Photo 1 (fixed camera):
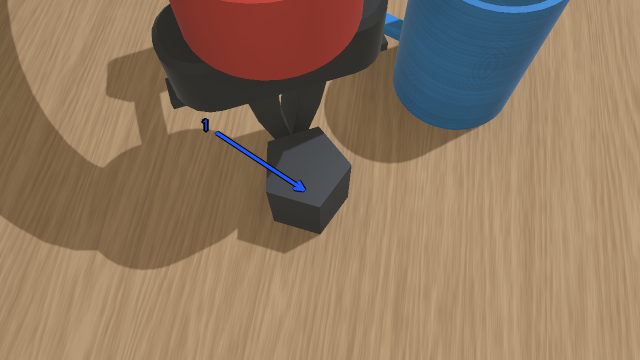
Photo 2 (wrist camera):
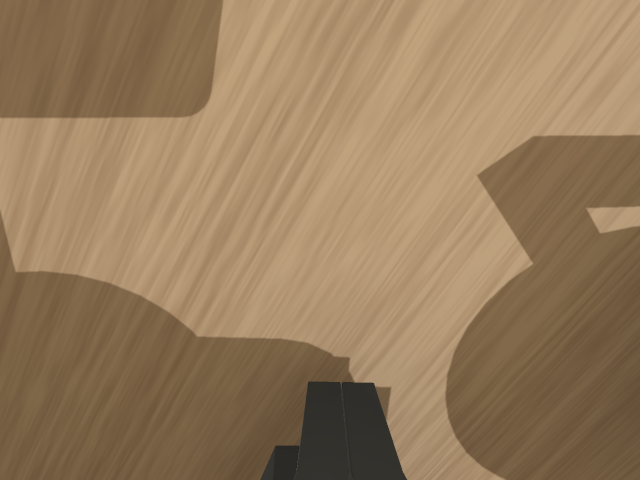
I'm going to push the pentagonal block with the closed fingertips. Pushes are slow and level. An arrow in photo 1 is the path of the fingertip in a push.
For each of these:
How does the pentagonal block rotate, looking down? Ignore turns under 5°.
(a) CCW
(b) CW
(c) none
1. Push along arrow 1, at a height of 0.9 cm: c
